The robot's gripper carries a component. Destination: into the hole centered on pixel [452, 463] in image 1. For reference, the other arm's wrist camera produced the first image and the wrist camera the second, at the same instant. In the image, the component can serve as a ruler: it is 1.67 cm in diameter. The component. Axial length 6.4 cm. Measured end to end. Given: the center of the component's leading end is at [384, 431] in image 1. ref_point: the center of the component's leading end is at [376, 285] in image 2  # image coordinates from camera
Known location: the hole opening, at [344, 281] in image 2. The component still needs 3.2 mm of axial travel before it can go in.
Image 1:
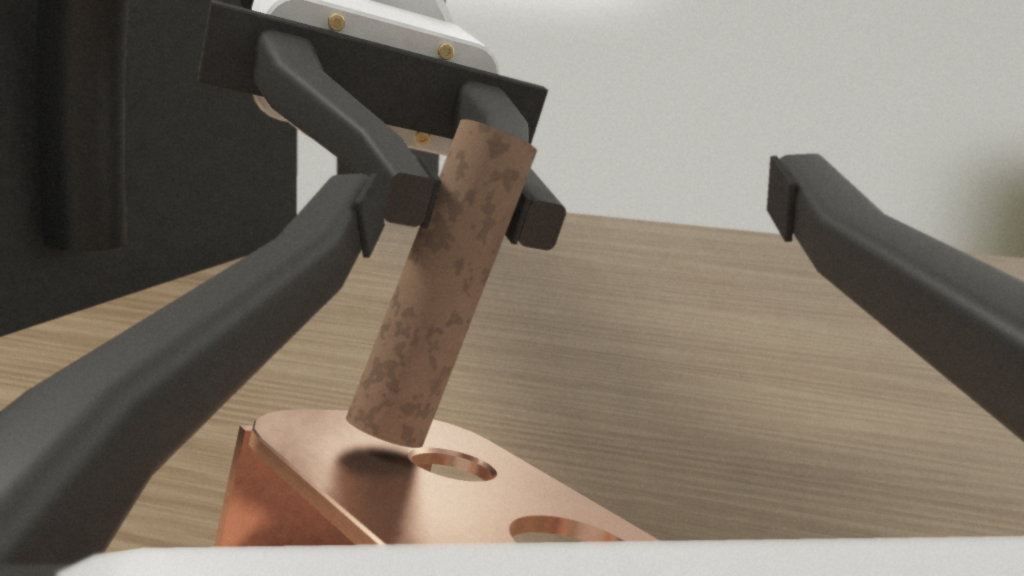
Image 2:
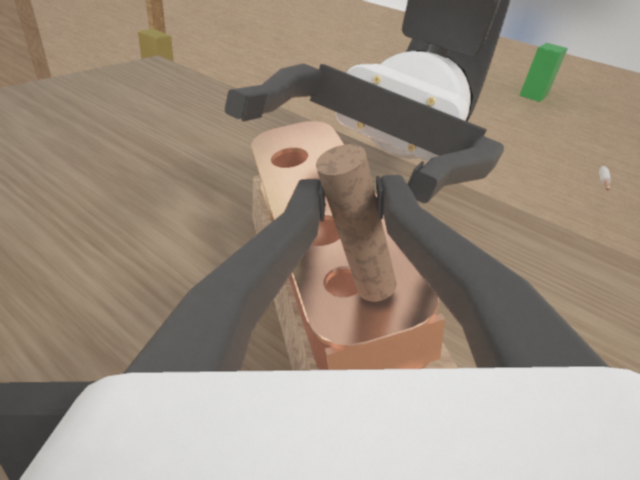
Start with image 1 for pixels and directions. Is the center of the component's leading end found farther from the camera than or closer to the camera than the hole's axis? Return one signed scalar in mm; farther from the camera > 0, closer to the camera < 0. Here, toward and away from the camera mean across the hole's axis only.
1.2

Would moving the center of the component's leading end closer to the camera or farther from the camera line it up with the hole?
Closer

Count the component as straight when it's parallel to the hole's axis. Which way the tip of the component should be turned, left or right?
It should be turned to the right.

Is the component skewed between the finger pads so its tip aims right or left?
Left

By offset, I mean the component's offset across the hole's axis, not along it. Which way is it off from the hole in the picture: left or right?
Left

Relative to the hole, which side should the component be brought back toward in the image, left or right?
Right

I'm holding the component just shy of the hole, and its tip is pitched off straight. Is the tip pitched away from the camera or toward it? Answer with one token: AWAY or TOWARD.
TOWARD

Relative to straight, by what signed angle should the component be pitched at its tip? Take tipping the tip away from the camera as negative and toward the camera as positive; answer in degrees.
-4°

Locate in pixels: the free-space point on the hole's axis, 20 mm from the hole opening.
[475, 369]

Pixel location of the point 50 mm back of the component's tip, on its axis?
[473, 202]

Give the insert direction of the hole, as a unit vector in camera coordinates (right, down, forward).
[-0.23, 0.97, 0.09]

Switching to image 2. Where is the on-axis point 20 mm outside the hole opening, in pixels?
[340, 248]

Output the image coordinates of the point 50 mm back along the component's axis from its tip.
[350, 193]

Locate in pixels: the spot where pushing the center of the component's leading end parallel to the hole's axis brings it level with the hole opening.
[376, 290]

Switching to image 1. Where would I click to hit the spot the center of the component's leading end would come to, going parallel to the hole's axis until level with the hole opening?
[381, 446]
